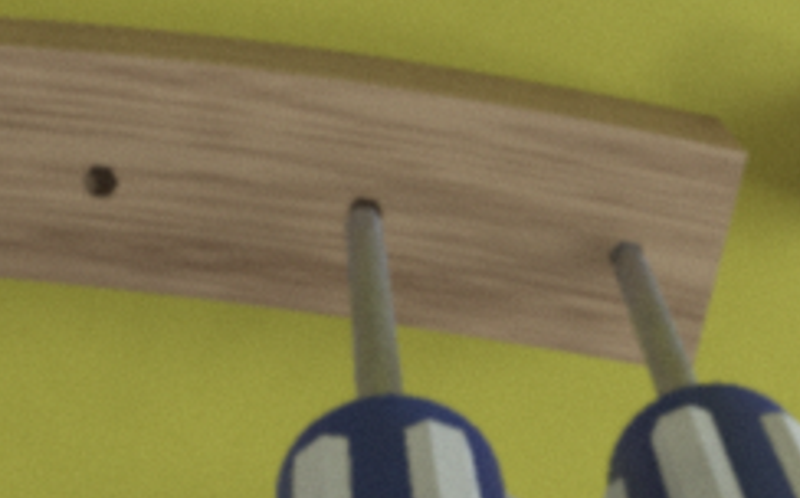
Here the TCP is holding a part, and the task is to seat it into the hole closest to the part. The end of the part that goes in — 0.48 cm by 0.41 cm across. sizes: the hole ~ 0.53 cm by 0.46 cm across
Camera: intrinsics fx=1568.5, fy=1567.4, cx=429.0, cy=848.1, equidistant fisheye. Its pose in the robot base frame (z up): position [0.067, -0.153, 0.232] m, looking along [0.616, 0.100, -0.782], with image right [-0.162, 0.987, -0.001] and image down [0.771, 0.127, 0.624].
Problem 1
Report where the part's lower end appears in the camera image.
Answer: (363, 222)

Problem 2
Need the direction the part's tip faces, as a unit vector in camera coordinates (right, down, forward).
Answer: [-0.07, -0.65, 0.75]

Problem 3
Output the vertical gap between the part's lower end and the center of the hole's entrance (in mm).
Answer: 7 mm

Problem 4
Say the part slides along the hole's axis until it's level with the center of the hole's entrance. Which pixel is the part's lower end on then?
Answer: (365, 208)

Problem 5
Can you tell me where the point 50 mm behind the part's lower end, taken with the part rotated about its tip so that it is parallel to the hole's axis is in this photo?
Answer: (343, 353)

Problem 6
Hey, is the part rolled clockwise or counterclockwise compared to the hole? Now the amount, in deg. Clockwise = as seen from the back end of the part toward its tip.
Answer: Counterclockwise, 9°

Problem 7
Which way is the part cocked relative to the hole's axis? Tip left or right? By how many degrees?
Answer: Left, 4°

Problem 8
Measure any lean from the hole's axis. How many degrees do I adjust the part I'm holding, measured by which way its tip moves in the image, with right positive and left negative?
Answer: 4°

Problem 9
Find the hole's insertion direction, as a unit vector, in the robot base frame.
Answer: [0.00, 0.00, -1.00]

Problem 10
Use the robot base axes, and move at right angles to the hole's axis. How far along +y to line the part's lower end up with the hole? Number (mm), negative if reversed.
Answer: 0

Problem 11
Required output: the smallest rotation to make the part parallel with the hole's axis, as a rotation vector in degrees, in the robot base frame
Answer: [4, -2, 0]

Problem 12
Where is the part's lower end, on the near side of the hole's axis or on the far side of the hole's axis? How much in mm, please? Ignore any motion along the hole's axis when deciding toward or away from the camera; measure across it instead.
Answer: Near side, 1 mm

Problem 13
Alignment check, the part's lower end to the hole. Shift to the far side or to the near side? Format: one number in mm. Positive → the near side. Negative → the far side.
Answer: -1

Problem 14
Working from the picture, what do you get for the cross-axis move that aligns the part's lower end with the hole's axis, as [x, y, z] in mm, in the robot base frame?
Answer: [0.8, 0.0, 0.0]

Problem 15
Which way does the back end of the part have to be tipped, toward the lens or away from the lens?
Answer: Toward the lens

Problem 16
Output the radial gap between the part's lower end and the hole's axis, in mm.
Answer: 1 mm
